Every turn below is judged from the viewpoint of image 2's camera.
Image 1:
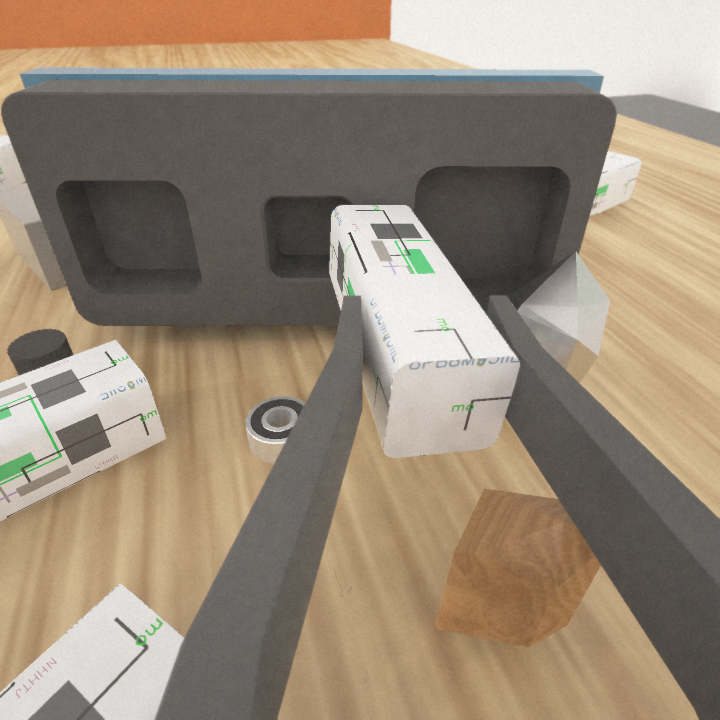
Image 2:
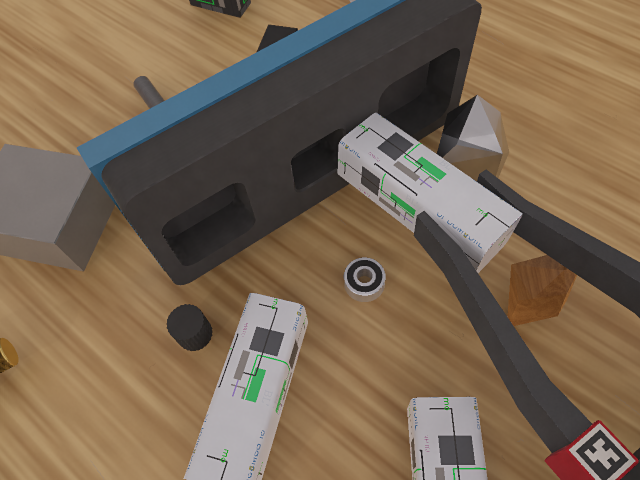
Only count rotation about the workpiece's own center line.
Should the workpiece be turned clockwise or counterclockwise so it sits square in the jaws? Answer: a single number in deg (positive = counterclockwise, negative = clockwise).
3.5
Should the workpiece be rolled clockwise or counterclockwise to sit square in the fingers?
Counterclockwise
